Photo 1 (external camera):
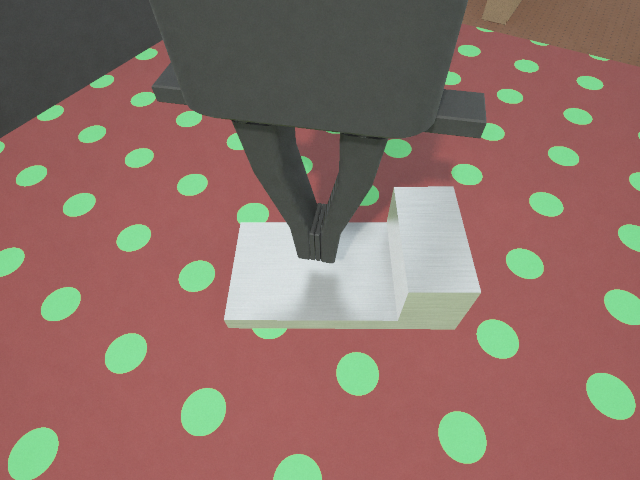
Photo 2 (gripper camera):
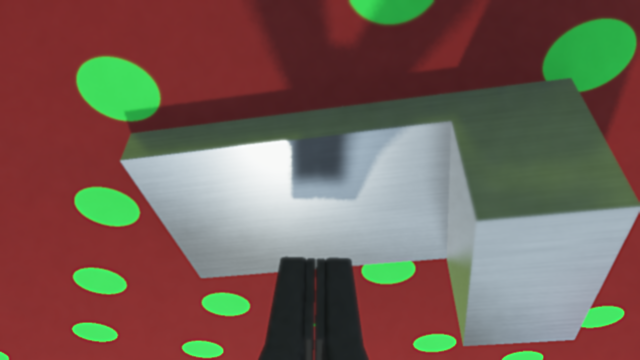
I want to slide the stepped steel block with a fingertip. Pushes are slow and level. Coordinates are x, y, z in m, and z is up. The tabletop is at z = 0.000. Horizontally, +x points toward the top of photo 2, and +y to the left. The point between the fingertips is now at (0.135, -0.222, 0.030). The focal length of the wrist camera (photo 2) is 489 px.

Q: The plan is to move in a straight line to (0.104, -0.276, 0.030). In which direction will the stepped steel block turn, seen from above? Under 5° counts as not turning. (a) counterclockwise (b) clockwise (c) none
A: a
